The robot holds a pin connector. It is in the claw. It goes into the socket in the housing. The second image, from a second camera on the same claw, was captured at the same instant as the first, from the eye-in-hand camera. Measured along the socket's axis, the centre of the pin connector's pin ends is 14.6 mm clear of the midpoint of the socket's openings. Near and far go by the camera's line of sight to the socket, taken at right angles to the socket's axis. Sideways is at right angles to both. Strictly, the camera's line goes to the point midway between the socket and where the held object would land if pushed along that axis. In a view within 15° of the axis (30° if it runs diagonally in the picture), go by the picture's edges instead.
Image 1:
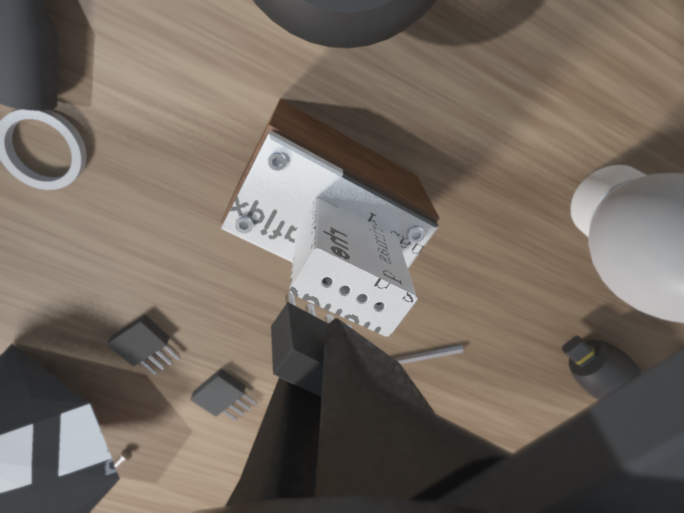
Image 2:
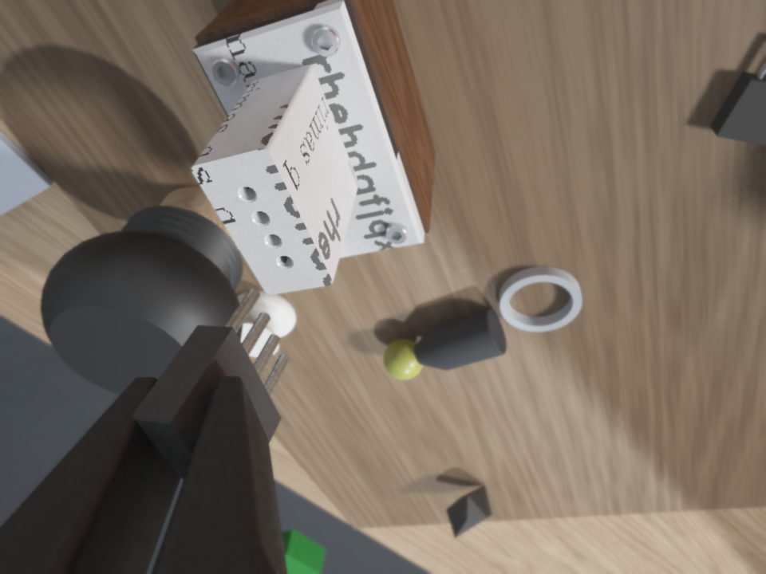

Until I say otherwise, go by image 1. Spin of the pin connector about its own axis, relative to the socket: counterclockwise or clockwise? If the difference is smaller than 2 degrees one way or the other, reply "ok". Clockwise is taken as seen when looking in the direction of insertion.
Clockwise

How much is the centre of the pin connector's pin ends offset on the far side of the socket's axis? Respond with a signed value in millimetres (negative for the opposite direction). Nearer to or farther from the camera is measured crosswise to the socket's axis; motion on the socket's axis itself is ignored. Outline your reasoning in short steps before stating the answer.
Image 1: leading end at x=319, y=313, socket at x=353, y=294
Image 2: leading end at x=270, y=327, socket at x=267, y=230
Let g be the gap along the axis, d the offset away from image 1's camera, and s the offset to the right in image 1
s ≈ -8.4 mm
In image 1 it looks 3.2 mm out along the axis: 0.54 g + 0.84 d + 0.05 s = 3.2
In image 2 it looks 14.8 mm out along the axis: 0.66 g - 0.73 d - 0.18 s = 14.8
Solving: g = 14.6 mm, d = -5.0 mm
So: -5.0

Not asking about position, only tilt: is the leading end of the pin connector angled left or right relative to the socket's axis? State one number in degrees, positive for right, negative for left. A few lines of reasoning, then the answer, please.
Leading end at x=319, y=313
10 mm back along its center line: x=324, y=336
If it were straight, that would be at x=318, y=341
The difference has a component of 6.2 px right
At about 4.99 px/mm, that's 6.2 / 4.99 = 1.2 mm
Its rear end leans asin(1.2 / 10) = 7° that way, so its leading end points left
So: -7

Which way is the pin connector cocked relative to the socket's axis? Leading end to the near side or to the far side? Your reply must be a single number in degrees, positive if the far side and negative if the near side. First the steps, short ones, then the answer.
If it were straight, the pin connector would be seen about 35° from end-on
It's seen about 29° from end-on
Its rear end leans 35 - 29 = 6° to the near side, so its leading end points to the far side
So: +6

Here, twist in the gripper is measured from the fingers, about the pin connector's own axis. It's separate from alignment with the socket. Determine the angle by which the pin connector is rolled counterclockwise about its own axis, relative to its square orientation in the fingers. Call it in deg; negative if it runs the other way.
+7

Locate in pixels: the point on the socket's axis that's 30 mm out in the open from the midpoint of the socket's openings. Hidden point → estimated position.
x=362, y=377

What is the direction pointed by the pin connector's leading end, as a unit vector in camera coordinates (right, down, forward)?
[-0.16, -0.36, 0.92]

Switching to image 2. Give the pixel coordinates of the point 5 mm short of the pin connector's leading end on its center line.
x=257, y=349

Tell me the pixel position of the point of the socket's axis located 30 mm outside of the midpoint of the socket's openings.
x=209, y=361

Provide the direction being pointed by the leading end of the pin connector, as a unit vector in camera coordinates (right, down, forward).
[0.27, -0.66, 0.71]

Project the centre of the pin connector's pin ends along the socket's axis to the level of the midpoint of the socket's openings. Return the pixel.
x=290, y=270

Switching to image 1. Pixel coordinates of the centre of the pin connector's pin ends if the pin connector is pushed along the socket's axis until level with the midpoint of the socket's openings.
x=319, y=279
